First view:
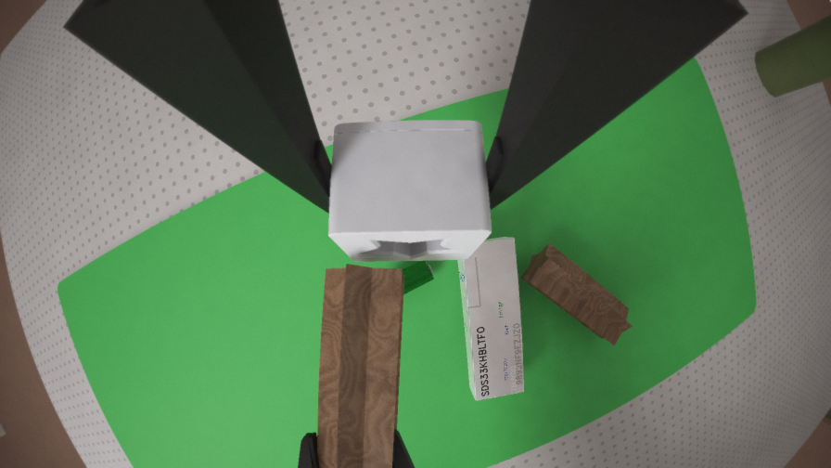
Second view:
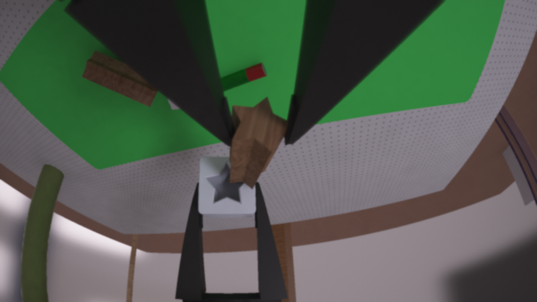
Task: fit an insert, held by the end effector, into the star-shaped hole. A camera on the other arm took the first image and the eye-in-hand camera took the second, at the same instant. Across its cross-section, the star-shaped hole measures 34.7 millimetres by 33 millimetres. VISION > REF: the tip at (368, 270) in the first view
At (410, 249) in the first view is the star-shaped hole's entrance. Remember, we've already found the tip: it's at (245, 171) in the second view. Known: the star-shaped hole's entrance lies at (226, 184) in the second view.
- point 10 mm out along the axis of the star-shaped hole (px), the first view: (411, 279)
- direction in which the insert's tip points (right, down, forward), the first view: [0.05, -0.98, 0.21]
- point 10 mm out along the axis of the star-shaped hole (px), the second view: (225, 181)
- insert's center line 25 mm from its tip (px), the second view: (248, 161)
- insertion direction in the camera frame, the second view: [-0.09, 0.34, 0.94]
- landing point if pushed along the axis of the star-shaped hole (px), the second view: (245, 173)
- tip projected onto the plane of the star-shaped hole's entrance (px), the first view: (368, 255)
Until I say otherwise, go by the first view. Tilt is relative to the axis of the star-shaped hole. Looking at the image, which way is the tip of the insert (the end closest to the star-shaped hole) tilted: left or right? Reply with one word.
right
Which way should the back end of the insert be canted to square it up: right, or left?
It should be canted right.
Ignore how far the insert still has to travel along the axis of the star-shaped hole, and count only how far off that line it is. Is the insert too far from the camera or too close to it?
Too far from the camera, by 10 mm.
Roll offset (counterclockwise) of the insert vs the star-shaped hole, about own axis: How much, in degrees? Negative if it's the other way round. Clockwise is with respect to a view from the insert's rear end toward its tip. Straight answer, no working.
-16.6
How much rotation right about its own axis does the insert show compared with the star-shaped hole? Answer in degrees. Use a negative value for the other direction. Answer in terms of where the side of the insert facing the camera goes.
+16.6
